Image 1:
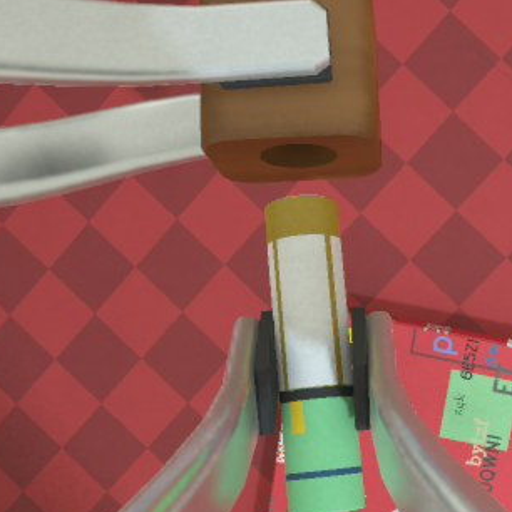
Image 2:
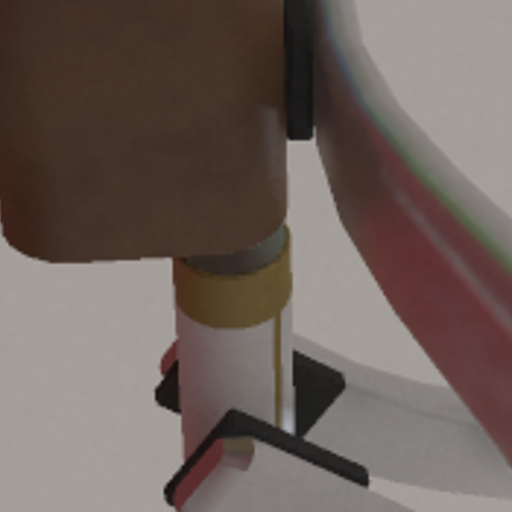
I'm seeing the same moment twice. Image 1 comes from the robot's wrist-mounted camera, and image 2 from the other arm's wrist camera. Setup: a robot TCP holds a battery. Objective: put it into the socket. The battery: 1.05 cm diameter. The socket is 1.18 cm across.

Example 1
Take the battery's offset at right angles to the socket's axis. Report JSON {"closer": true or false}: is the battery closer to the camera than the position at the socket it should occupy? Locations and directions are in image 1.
{"closer": true}
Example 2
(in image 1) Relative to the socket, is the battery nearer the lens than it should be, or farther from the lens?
Nearer
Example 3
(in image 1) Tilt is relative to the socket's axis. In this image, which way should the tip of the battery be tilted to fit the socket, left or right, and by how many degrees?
Right, 3 degrees
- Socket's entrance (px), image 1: [299, 156]
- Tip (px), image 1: [300, 204]
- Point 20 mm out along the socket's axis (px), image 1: [302, 285]
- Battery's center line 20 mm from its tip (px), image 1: [312, 340]
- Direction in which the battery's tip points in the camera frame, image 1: [-0.11, -0.98, 0.17]
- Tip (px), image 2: [231, 236]
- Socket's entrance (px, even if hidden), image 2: [170, 158]
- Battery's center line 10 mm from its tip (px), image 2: [234, 323]
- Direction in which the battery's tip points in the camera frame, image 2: [-0.01, -0.88, -0.48]
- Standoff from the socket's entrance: 8.9 mm
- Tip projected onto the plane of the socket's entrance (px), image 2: [227, 151]
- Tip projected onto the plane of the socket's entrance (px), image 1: [299, 145]
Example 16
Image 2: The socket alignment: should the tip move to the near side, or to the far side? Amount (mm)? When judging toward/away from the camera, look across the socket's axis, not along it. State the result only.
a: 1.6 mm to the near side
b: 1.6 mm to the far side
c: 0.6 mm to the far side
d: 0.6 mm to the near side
d
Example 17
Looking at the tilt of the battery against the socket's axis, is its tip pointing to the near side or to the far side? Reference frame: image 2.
Near side
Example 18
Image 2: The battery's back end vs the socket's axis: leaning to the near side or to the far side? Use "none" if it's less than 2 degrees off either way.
Far side
